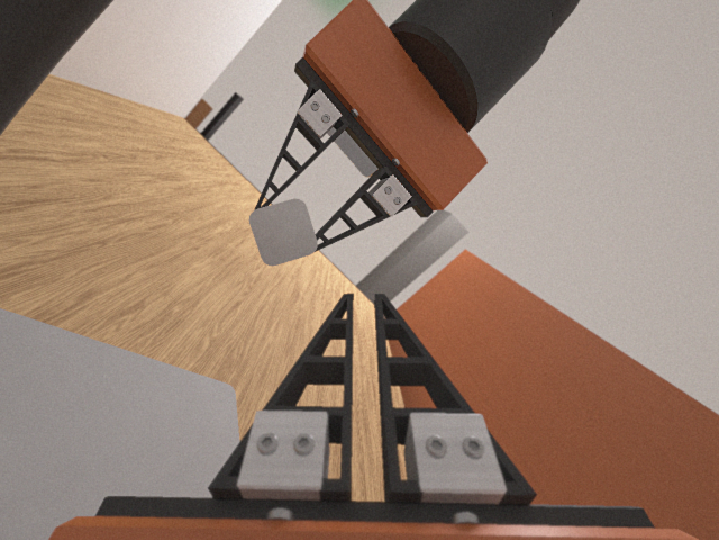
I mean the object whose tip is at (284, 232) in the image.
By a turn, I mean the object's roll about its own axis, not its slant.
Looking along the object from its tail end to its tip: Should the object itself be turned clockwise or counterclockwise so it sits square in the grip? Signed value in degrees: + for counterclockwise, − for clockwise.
-28

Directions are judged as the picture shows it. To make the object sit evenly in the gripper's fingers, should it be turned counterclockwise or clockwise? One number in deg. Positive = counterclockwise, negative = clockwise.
28

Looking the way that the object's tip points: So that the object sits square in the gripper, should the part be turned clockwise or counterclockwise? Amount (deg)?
clockwise, 28 deg

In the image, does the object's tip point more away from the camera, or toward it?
toward
